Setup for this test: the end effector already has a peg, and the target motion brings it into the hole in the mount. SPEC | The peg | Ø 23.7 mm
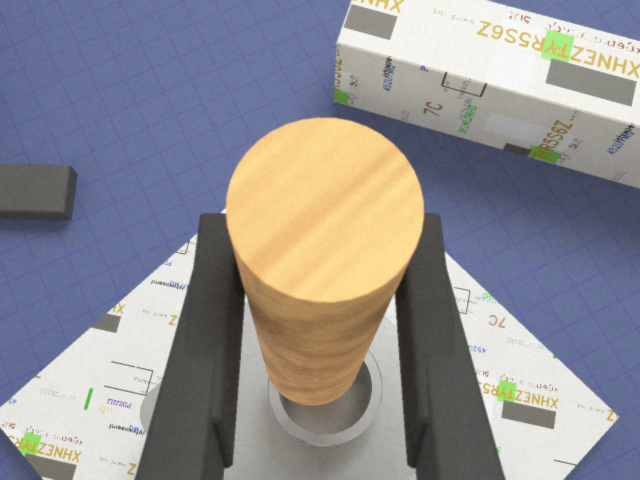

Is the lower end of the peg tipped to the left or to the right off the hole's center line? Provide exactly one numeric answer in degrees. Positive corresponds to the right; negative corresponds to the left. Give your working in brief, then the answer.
Lower end at (312, 357)
50 mm back along its center line: (316, 309)
If it were straight, that would be at (309, 320)
The difference has a component of 6.7 px to the right
At about 5.42 px/mm, that's 6.7 / 5.42 = 1.2 mm
Its upper end leans asin(1.2 / 50) = 1° that way, so its lower end points to the left
Final answer: -1
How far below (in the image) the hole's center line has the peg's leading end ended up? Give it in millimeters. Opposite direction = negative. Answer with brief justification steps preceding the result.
Lower end at (312, 357), hole at (325, 386)
Gap along the axis ≈ 38.2 mm
Pushed straight in, it lands at (313, 374)
Its miss has a component of 11.7 px toward the top of the picture
Scale that way ≈ 3.41 px/mm
Offset = 11.7 / 3.41 = 3.4 mm
Final answer: -3.4
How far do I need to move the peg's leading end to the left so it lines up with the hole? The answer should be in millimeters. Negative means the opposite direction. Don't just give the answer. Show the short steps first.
Lower end at (312, 357), hole at (325, 386)
Gap along the axis ≈ 38.2 mm
Pushed straight in, it lands at (313, 374)
Its miss has a component of 11.6 px to the left
Scale that way ≈ 3.37 px/mm
Offset = 11.6 / 3.37 = 3.4 mm
Final answer: -3.4
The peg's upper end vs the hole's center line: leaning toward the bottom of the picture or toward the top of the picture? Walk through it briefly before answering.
Lower end at (312, 357)
50 mm back along its center line: (316, 309)
If it were straight, that would be at (309, 320)
The difference has a component of 11.0 px toward the top of the picture
At about 5.34 px/mm, that's 11.0 / 5.34 = 2.1 mm
Its upper end leans asin(2.1 / 50) = 2° that way, so its lower end points toward the bottom of the picture
Final answer: up
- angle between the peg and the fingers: 71°
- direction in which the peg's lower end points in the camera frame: [-0.02, 0.33, 0.94]
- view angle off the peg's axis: 10°
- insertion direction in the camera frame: [0.00, 0.29, 0.96]
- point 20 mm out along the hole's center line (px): (325, 379)
